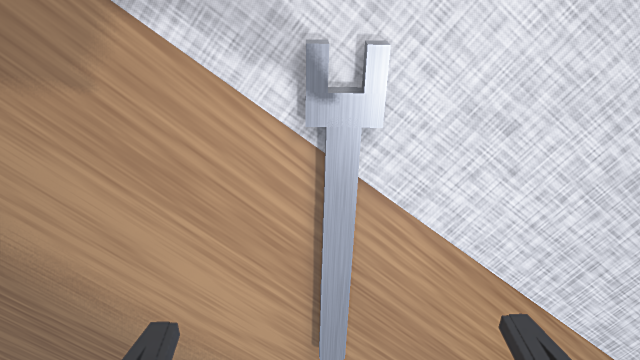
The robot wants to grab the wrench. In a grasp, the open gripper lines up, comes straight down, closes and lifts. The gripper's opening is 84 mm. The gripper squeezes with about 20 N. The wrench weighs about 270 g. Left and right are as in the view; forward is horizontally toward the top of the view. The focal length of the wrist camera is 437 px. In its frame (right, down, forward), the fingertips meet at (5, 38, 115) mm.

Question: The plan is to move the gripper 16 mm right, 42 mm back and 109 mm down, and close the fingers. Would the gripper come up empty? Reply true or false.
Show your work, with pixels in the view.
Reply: Open fingertips: (275, 226) and (434, 224)
Their height above the table: 6 mm
Way in: clear.
The fingers overlap it by 3 mm from their tips.
Width at the pads: 15 mm
Once gripped, the pads press on it head-on.
Weight: about 270 g
Center of mass: (338, 215), 6 mm horizontally from the middle of where it's gripped
The pads can hold that.
Answer: false

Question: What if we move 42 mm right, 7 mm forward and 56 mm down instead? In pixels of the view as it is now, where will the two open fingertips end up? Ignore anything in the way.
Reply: (331, 194) and (557, 190)
